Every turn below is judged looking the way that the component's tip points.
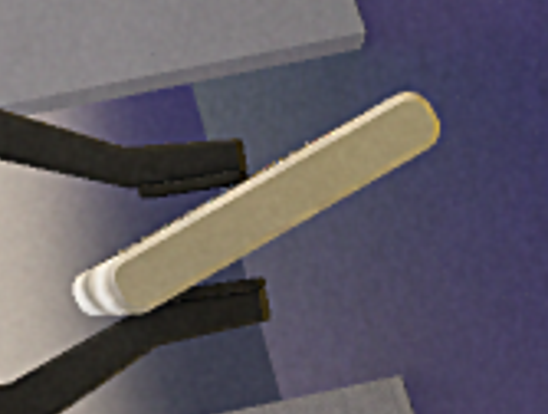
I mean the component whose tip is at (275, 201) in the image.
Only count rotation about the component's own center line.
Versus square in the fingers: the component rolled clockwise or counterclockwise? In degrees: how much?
Clockwise, 22°

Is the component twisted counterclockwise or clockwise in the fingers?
Clockwise

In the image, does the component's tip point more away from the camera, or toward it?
Toward
